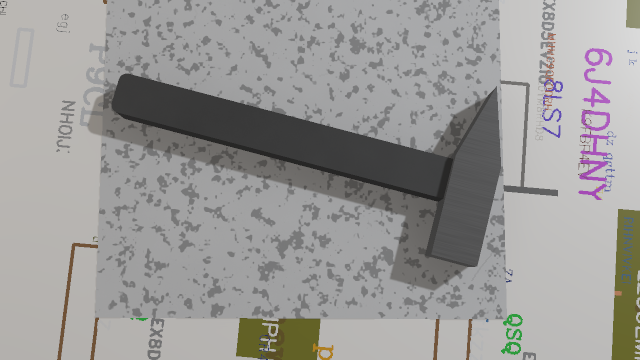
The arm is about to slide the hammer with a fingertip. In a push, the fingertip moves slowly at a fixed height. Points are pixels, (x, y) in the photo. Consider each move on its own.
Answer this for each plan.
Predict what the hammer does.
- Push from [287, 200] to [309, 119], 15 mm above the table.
It slides, and turns clockwise by about 20° (seen from above).
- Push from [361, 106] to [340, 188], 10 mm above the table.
It slides, and turns counterclockwise by about 30° (seen from above).
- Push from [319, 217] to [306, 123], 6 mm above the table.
It slides, and turns clockwise by about 15° (seen from above).
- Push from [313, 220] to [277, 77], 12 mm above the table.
It slides, and turns clockwise by about 25° (seen from above).
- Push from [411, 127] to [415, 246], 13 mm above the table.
It slides, and turns counterclockwise by about 60° (seen from above).
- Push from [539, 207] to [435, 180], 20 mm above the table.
It slides along with almost no turn.
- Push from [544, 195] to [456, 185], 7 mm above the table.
It slides along with almost no turn.
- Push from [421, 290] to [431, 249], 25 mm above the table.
It slides along with almost no turn.
